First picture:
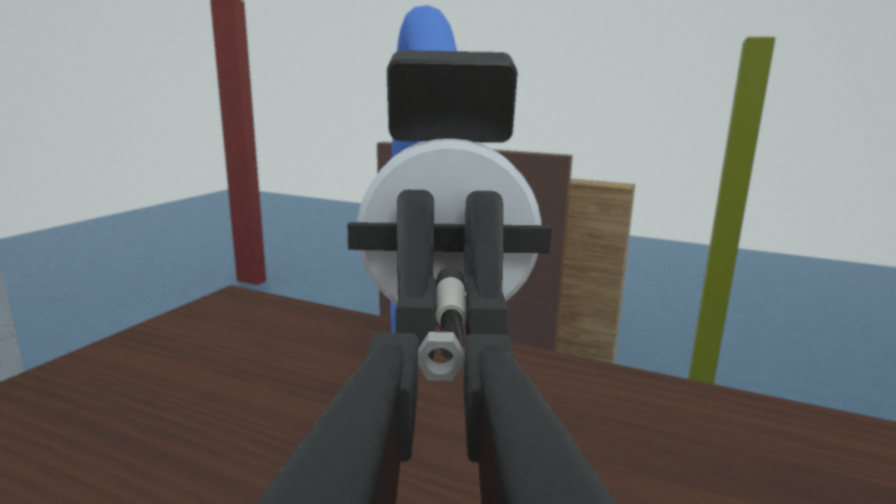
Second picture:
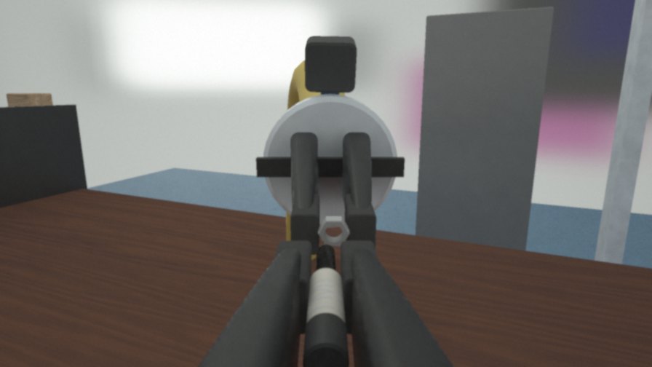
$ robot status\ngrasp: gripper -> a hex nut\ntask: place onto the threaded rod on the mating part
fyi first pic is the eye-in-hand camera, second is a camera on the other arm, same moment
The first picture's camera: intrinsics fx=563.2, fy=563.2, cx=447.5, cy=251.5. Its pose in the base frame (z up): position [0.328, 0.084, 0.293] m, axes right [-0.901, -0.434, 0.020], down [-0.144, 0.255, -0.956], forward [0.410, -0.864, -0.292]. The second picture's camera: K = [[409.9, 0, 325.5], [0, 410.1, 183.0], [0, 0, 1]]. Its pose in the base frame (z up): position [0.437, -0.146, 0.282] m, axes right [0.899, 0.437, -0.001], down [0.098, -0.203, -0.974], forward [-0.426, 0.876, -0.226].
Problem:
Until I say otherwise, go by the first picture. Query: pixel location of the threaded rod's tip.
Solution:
(452, 349)

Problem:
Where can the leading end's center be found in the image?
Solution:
(440, 350)

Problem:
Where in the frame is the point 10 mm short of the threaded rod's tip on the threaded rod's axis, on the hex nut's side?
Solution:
(452, 368)

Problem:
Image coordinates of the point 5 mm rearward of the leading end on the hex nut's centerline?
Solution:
(440, 360)

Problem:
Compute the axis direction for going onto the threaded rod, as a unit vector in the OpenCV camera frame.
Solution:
[0.00, -0.26, 0.96]

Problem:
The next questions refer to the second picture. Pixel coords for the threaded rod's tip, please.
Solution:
(326, 252)

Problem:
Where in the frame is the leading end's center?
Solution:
(333, 233)

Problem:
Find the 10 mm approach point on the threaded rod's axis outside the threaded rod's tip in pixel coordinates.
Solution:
(326, 240)

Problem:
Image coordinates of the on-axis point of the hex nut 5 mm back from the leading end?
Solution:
(333, 228)

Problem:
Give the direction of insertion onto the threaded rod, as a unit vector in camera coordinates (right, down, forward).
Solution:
[0.00, 0.25, -0.97]

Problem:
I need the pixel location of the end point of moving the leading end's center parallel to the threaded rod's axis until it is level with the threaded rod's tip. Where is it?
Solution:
(334, 242)

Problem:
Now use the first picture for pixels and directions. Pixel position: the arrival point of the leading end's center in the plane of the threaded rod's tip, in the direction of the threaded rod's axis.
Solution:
(441, 336)

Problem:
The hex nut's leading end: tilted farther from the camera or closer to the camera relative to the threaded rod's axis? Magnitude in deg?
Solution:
0.7° closer

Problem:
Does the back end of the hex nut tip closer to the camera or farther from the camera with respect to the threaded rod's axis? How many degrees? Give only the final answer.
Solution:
0.7° farther

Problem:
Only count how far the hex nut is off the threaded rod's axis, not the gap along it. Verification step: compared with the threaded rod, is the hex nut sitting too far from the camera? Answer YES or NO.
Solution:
NO

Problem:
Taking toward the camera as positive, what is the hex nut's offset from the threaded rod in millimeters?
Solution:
3.3 mm

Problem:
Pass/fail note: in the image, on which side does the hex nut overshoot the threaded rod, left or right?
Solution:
Left

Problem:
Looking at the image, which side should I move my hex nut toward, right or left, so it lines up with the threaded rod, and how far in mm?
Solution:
Right, 2.6 mm

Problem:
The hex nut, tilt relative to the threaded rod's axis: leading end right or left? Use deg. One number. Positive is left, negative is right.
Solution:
-1.2

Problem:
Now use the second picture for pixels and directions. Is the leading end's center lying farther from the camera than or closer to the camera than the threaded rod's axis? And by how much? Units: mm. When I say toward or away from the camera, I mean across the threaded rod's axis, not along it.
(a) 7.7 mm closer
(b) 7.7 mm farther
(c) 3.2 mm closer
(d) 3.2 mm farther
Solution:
c
